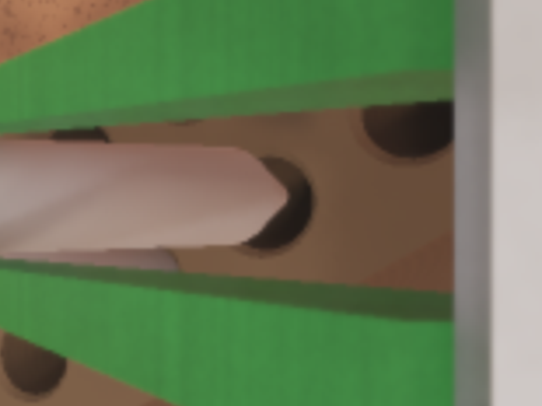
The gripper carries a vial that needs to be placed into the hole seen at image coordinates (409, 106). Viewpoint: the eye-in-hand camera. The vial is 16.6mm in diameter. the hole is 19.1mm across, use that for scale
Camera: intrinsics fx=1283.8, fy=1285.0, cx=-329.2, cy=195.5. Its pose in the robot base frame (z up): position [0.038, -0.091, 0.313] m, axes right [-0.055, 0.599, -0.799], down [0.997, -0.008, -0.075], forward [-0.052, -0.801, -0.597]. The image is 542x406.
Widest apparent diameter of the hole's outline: 111 px
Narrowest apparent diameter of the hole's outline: 99 px
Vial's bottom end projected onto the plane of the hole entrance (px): (357, 207)
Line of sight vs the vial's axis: 31°

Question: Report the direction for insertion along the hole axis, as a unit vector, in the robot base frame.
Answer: [0.00, 0.00, -1.00]

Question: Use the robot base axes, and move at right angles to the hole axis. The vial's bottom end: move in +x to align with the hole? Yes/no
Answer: No
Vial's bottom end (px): (276, 196)
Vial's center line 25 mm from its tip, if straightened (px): (197, 184)

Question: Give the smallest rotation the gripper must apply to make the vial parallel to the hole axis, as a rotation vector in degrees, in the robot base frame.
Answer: [-3, -4, 0]

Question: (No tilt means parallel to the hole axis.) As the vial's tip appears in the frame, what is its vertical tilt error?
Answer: Tip tilted up

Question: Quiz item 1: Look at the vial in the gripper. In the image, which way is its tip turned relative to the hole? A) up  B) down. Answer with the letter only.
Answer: A

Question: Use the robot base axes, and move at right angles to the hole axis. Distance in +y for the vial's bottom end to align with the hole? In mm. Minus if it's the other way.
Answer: 9
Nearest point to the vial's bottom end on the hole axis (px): (330, 85)

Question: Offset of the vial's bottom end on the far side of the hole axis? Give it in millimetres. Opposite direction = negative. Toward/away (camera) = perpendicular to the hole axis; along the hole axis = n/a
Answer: 4
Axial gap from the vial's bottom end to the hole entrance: 30 mm
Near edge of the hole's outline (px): (464, 115)

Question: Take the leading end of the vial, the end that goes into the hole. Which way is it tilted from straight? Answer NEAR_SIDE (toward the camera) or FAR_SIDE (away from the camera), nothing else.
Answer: NEAR_SIDE

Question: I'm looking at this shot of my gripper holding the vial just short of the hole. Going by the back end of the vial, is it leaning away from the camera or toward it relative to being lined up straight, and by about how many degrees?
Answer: Away from the camera, 2°
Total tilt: 5°
